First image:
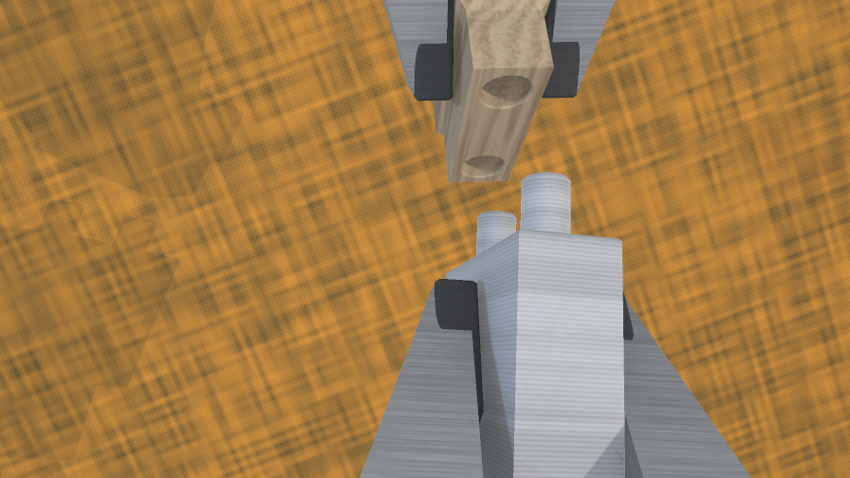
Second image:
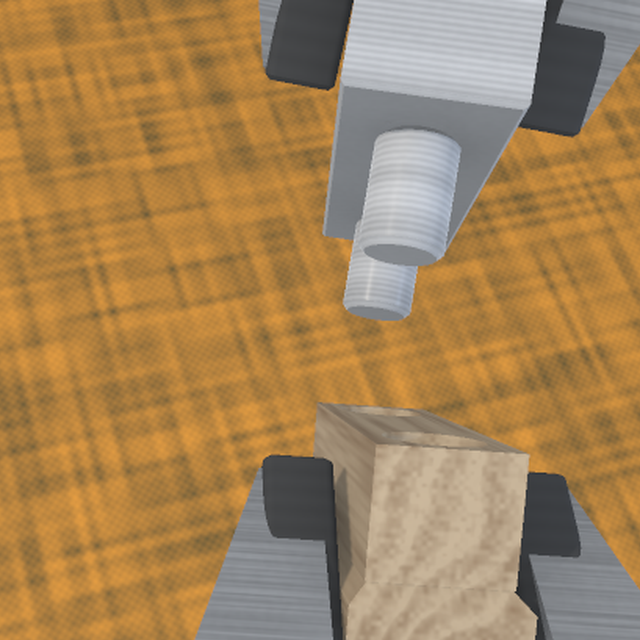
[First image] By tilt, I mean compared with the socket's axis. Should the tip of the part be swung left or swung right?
It should be swung left.
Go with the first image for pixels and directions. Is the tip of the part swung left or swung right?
It's swung right.
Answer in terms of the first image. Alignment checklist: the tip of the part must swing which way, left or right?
left
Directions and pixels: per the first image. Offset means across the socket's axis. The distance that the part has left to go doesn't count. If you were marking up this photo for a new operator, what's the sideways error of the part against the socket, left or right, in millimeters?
Right, 3.0 mm
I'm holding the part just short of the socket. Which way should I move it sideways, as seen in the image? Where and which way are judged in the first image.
Left.
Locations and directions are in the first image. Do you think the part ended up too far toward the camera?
No
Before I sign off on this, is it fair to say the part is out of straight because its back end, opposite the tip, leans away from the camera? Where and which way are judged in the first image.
Yes
